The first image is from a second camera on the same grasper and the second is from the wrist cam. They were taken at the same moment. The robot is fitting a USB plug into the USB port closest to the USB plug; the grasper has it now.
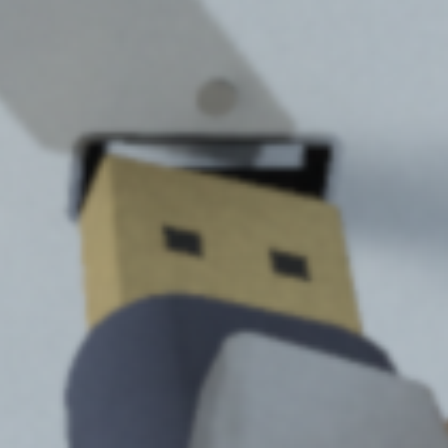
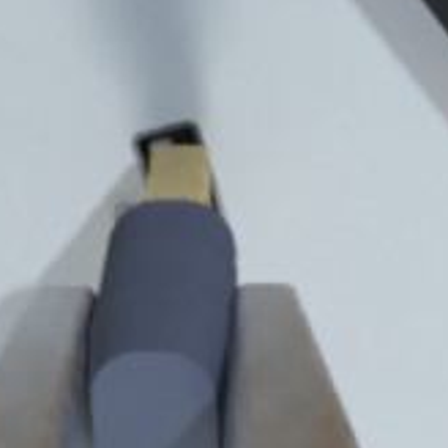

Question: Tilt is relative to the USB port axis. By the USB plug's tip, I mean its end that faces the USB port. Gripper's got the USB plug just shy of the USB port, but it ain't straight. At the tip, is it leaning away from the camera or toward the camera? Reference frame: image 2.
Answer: Toward
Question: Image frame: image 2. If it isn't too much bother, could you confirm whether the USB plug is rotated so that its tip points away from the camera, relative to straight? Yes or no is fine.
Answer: No
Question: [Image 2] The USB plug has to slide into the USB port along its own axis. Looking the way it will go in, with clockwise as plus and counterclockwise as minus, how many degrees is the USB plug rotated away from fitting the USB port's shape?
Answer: +14.5°
